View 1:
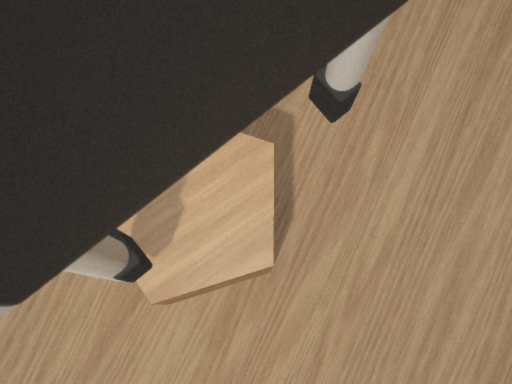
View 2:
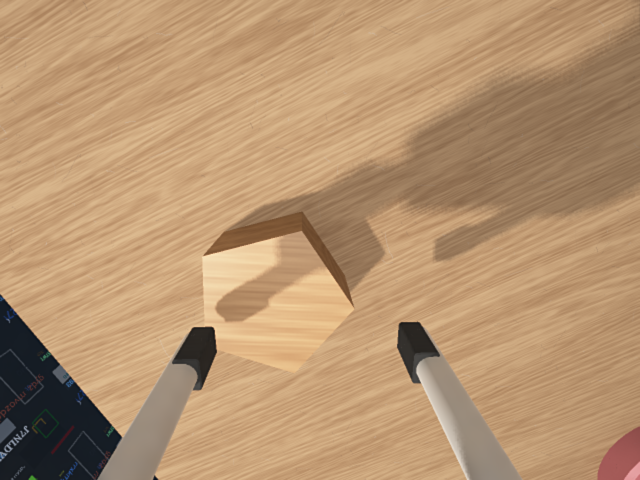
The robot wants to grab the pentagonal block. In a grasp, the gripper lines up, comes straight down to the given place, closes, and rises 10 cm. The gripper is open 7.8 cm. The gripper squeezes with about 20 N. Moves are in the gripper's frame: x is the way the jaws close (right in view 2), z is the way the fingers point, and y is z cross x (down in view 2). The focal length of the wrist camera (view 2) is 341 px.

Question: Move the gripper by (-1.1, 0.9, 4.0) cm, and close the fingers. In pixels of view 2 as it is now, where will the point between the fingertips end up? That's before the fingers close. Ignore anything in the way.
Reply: (287, 311)

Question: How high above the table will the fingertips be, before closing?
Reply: 1.9 cm

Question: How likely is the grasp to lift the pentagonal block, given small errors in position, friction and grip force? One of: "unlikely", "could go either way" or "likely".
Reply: could go either way
